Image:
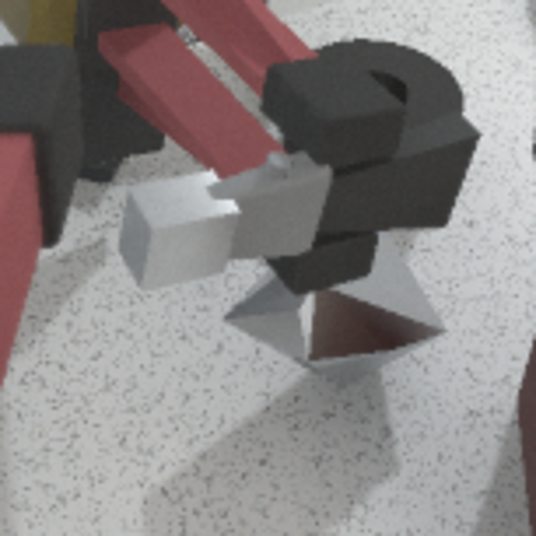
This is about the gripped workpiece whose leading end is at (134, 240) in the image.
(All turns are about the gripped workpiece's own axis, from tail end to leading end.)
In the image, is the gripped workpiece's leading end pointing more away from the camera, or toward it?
Toward
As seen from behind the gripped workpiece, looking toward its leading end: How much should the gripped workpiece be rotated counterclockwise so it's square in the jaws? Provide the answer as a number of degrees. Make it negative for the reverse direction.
-7
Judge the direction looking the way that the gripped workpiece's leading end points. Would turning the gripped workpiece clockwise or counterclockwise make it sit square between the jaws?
Clockwise
